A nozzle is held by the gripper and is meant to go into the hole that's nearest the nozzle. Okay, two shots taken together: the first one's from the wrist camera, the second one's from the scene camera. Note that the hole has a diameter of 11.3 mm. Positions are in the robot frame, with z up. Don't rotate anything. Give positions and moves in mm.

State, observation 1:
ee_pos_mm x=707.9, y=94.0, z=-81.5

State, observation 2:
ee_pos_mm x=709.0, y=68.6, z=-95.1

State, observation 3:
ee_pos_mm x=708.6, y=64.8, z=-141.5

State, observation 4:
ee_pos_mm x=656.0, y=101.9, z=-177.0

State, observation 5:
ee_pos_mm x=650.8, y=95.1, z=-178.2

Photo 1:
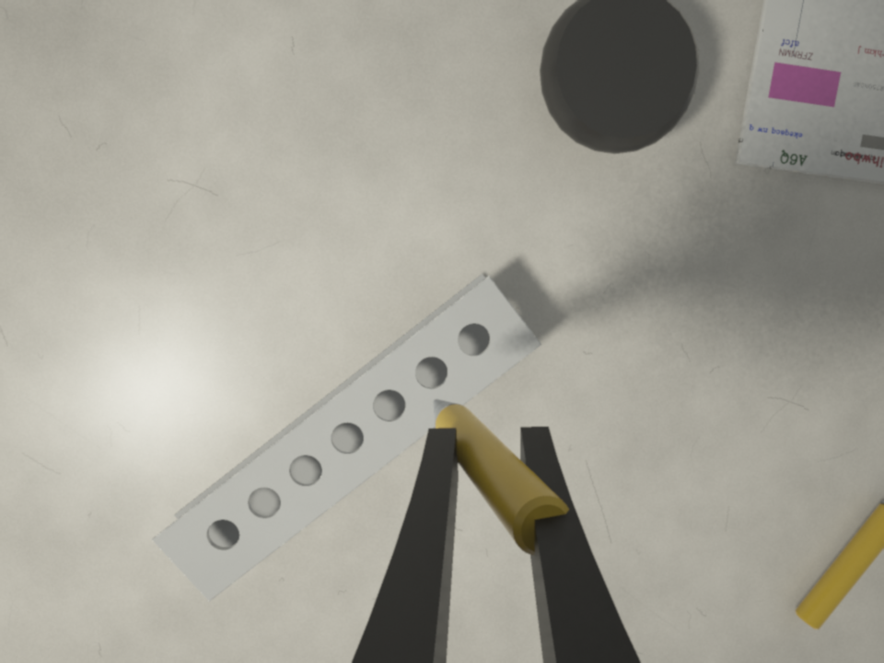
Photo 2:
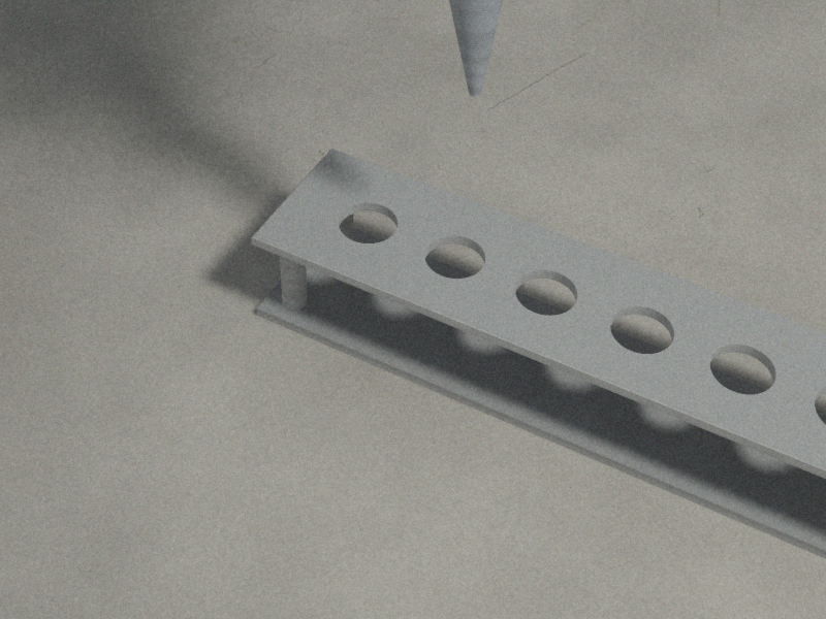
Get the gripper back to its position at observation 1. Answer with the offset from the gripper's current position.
x=57.1, y=-1.1, z=96.7
